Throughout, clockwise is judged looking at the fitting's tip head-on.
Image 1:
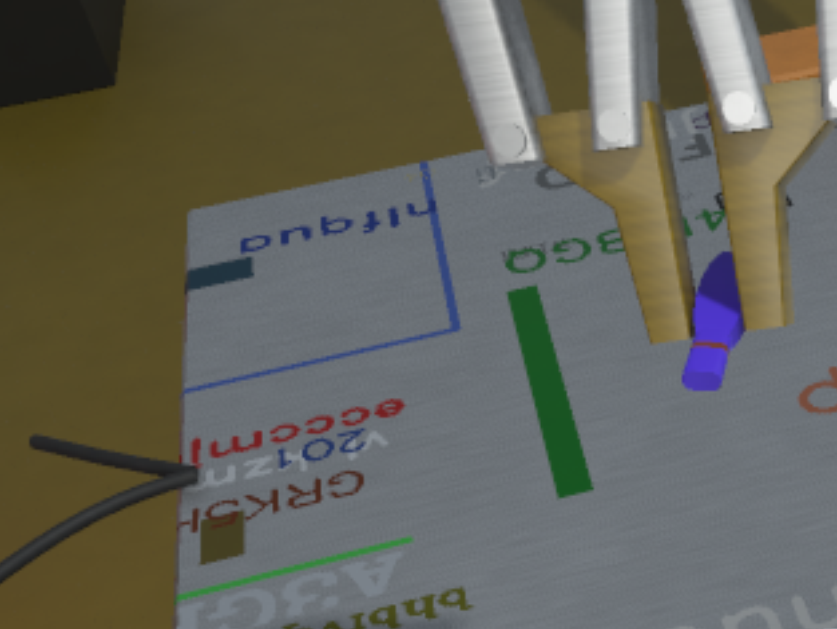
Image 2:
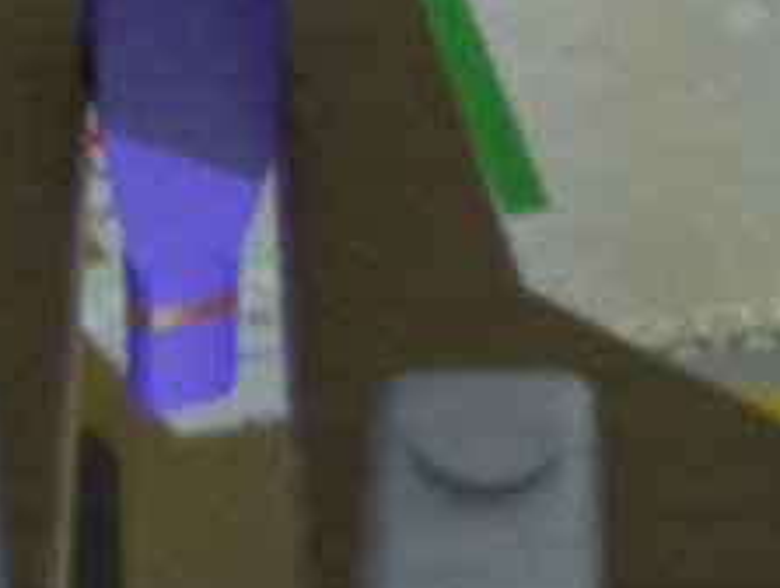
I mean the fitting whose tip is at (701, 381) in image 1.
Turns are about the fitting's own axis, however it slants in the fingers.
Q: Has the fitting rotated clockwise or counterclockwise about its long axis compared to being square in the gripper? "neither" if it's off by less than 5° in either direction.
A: Clockwise

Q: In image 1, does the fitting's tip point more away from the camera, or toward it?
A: Toward
